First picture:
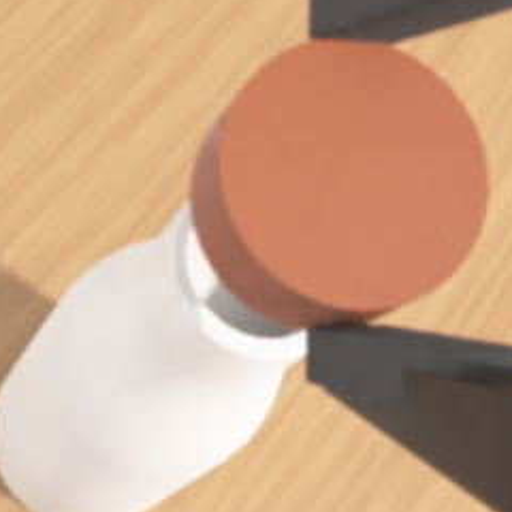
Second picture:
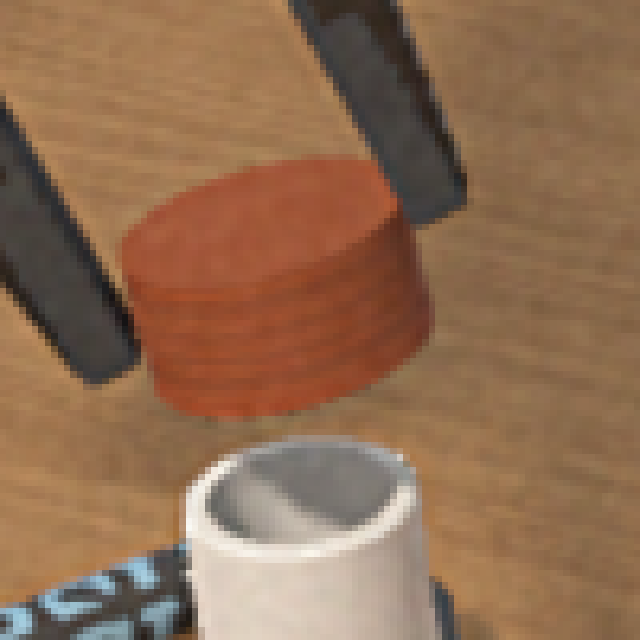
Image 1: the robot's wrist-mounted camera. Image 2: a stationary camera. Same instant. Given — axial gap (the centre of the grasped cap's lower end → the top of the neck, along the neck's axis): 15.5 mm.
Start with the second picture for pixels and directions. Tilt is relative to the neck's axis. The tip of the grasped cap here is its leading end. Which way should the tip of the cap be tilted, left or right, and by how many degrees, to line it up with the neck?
Left, 7 degrees
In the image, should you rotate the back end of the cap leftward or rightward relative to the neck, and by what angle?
Rightward, 7°
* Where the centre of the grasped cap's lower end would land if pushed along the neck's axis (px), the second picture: (313, 494)
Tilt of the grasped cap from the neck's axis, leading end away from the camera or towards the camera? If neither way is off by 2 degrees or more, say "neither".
Towards
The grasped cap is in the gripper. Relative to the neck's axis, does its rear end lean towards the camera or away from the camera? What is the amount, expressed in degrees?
5 degrees away
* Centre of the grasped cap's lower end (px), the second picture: (295, 351)
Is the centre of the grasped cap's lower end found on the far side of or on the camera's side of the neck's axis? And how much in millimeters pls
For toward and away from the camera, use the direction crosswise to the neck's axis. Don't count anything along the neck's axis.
0.3 mm to the camera's side
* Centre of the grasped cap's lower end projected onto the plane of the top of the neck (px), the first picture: (264, 253)
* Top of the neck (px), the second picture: (301, 494)
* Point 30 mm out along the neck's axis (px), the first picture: (368, 161)
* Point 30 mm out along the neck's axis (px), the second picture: (264, 214)
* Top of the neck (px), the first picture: (262, 262)
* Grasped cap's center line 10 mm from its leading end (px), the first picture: (345, 180)
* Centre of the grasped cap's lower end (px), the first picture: (314, 204)
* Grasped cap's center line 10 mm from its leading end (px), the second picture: (269, 256)
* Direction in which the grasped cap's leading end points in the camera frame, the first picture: [-0.22, 0.24, 0.95]
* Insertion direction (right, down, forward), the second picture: [0.09, 0.87, 0.49]
